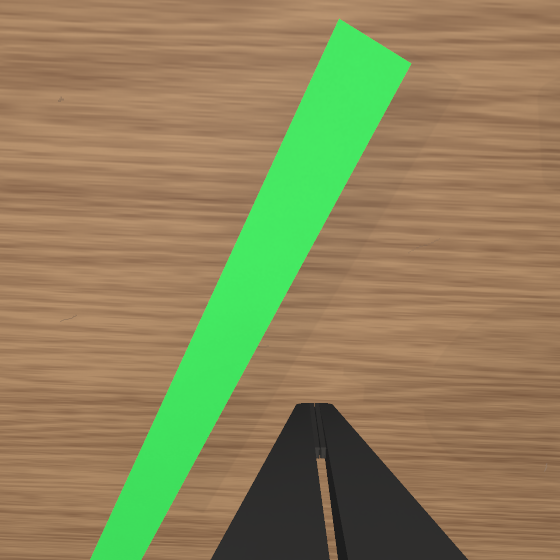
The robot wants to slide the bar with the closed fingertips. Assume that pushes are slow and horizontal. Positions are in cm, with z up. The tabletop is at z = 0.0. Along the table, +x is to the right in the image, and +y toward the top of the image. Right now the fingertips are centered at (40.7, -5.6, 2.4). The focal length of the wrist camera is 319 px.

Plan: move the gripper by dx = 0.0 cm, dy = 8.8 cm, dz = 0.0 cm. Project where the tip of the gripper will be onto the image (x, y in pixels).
(326, 117)

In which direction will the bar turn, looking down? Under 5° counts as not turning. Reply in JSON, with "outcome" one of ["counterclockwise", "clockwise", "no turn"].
{"outcome": "counterclockwise"}
